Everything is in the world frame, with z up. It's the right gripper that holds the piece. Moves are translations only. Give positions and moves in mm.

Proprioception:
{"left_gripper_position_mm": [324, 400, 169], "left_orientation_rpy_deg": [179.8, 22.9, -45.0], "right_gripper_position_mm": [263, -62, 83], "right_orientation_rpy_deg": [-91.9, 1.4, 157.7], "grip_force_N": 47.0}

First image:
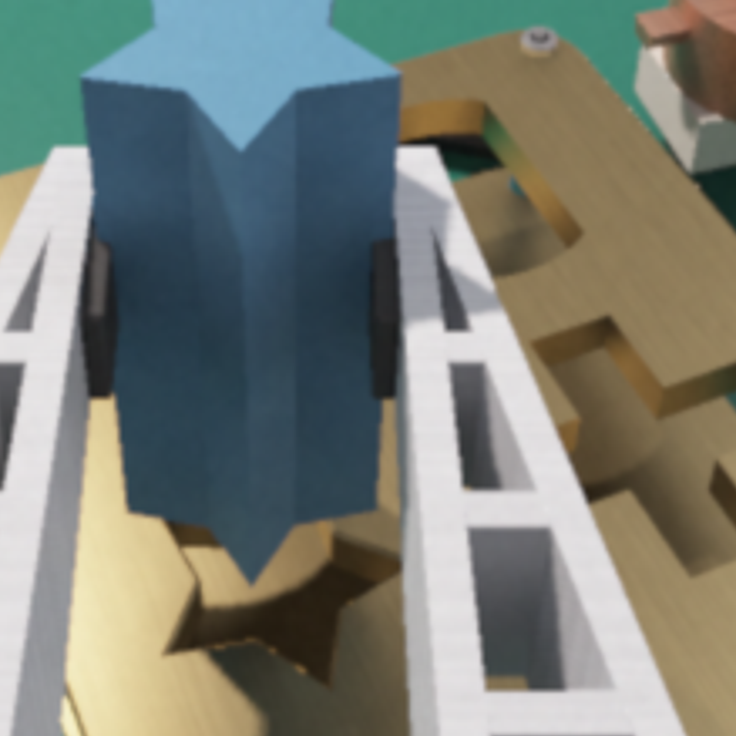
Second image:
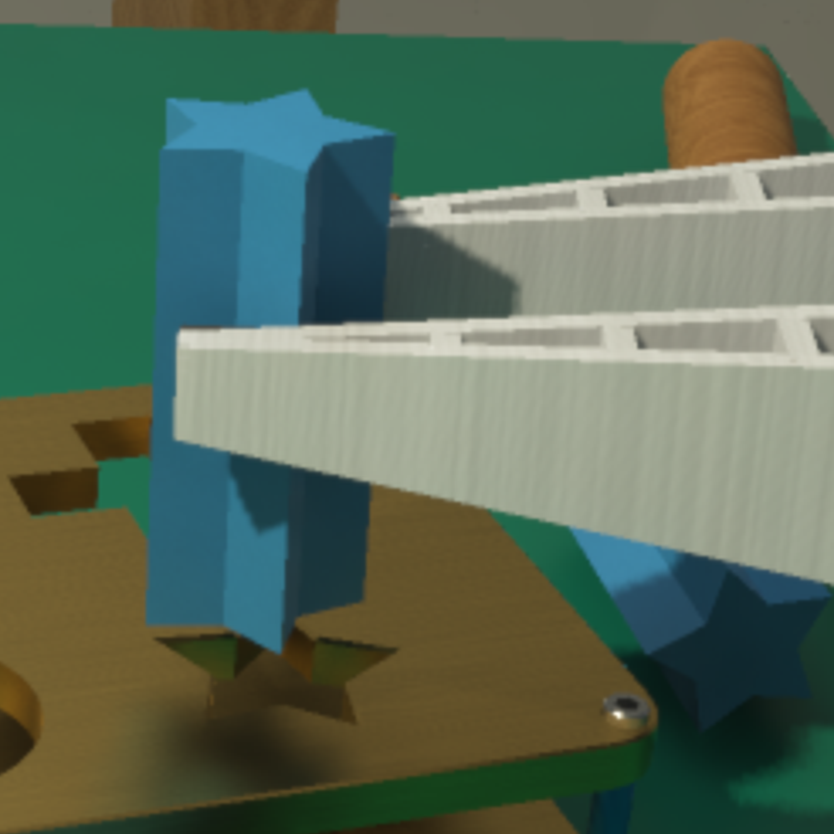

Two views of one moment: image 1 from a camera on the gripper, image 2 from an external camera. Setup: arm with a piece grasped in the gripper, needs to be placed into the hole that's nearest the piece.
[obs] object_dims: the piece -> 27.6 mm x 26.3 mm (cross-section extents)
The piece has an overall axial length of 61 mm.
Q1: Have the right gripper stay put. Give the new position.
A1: [263, -62, 83]
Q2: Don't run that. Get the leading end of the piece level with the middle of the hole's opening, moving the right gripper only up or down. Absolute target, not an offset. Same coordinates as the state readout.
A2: [263, -62, 72]
